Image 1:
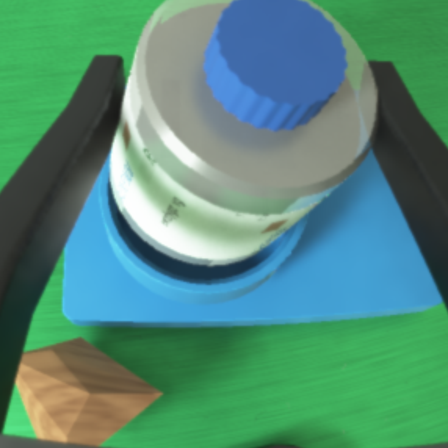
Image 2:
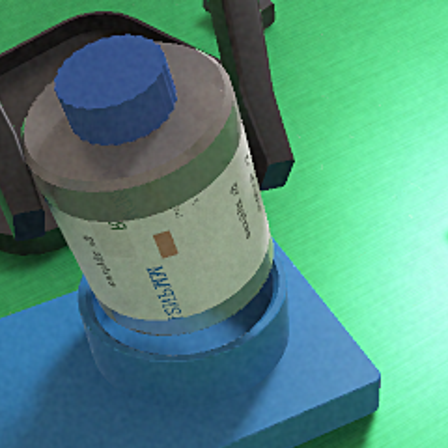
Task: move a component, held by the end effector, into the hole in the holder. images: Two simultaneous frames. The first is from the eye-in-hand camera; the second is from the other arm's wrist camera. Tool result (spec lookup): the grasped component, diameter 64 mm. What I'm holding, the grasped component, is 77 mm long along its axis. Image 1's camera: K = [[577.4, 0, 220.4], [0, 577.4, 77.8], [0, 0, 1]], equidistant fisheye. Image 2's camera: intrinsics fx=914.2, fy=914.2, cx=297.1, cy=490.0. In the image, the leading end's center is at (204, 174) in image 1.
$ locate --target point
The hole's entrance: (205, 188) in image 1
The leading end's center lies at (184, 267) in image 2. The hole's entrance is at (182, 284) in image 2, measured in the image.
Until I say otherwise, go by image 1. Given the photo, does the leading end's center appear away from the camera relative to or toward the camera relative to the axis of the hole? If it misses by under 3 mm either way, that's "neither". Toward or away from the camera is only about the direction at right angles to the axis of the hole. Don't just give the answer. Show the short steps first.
Image 1: leading end at (204, 174), hole at (205, 188)
Image 2: leading end at (184, 267), hole at (182, 284)
Let g be the gap along the axis, d the offset away from image 1's camera, and s the offset to the right in image 1
s ≈ -1.6 mm
In image 1 it looks 4.3 mm out along the axis: 0.37 g + 0.93 d + 0.01 s = 4.3
In image 2 it looks 5.6 mm out along the axis: 0.75 g - 0.66 d - 0.05 s = 5.6
Solving: g = 8.5 mm, d = 1.3 mm
=> neither

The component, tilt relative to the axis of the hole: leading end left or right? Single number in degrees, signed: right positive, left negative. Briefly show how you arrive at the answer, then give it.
Leading end at (204, 174)
50 mm back along its center line: (248, 102)
If it were straight, that would be at (218, 102)
The difference has a component of 29.4 px right
At about 3.8 px/mm, that's 29.4 / 3.8 = 7.7 mm
Its top leans asin(7.7 / 50) = 9° that way, so its leading end points left
=> -9

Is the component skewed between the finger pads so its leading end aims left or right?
left

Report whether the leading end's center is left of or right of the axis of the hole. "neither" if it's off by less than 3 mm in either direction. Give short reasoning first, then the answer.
Leading end at (204, 174), hole at (205, 188)
Gap along the axis ≈ 8.5 mm
Pushed straight in, it lands at (202, 183)
Its miss has a component of 4.6 px left
Scale that way ≈ 2.85 px/mm
Offset = 4.6 / 2.85 = 1.6 mm
=> neither

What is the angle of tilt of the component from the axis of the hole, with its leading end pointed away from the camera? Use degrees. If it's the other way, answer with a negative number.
-2

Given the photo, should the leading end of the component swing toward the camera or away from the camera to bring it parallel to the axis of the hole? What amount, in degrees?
away, 2 degrees
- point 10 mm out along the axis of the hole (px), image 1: (208, 177)
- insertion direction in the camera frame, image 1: [-0.10, 0.53, 0.84]
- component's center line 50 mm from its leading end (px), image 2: (139, 150)
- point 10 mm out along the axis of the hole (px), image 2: (178, 262)
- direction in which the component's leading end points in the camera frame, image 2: [0.17, 0.50, 0.85]
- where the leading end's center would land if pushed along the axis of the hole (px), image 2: (187, 286)
